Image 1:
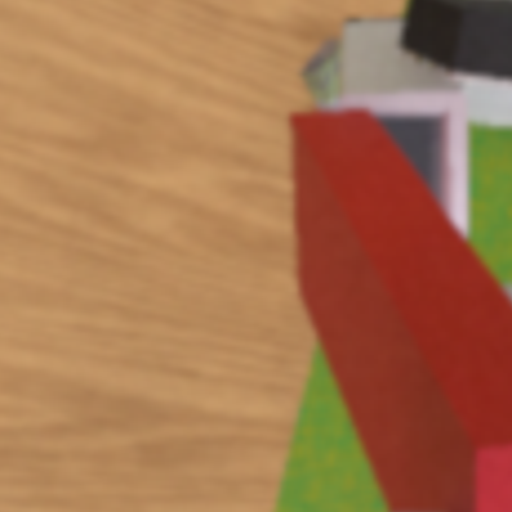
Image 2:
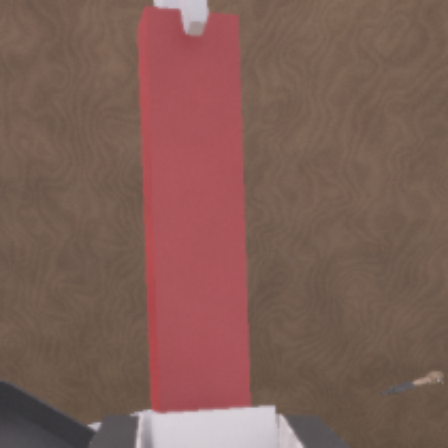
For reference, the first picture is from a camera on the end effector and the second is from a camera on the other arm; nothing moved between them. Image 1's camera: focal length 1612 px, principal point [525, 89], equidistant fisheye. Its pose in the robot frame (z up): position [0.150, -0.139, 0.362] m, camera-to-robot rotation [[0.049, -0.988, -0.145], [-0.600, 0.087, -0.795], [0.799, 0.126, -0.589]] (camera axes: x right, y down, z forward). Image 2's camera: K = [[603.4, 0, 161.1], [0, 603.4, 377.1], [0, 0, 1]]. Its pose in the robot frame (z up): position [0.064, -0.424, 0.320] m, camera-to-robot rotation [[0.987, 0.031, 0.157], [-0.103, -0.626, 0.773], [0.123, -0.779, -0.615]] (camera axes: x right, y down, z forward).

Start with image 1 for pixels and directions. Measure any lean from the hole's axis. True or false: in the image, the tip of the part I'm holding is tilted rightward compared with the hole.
False
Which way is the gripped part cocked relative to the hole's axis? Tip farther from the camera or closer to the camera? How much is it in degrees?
farther, 1°
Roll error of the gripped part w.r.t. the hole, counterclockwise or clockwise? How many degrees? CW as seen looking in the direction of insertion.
0°
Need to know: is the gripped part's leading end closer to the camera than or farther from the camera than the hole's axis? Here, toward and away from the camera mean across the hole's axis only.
closer
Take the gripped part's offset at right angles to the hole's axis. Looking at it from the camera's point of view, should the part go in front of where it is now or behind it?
behind
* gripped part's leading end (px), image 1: [332, 199]
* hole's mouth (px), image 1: [404, 206]
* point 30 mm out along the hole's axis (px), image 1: [410, 282]
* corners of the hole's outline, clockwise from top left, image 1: [361, 117], [442, 115], [445, 291], [366, 294]
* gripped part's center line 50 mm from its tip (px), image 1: [402, 329]
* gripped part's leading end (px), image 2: [200, 409]
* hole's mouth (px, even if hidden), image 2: [205, 413]
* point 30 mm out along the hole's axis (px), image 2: [194, 303]
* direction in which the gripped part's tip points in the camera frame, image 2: [0.04, 1.00, 0.03]
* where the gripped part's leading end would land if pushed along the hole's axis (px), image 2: [200, 416]
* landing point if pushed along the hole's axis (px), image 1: [332, 195]
